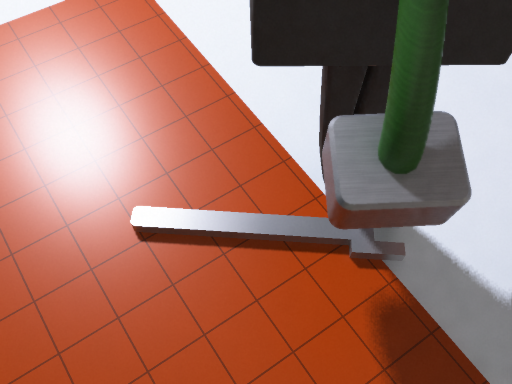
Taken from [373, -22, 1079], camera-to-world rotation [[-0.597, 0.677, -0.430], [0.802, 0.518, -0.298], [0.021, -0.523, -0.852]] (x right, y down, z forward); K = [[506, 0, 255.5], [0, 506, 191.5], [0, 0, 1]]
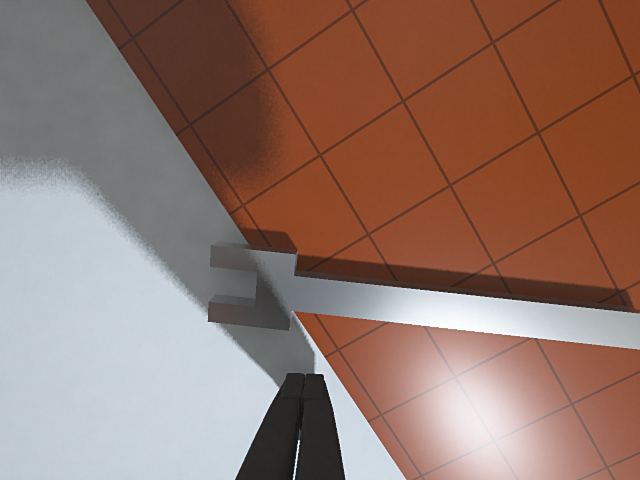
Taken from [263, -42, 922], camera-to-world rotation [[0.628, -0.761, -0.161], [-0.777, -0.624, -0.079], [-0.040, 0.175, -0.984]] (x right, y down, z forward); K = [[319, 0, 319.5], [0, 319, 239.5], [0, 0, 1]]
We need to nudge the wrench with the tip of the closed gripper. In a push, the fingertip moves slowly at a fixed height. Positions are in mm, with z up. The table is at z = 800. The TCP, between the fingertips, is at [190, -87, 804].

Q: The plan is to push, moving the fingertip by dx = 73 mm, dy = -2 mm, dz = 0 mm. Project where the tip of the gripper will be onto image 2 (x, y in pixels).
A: [430, 262]

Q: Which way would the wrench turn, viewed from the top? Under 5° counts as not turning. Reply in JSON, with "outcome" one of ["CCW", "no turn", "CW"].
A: {"outcome": "CW"}

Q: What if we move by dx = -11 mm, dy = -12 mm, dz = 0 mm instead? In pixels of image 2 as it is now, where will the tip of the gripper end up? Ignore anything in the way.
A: [311, 428]
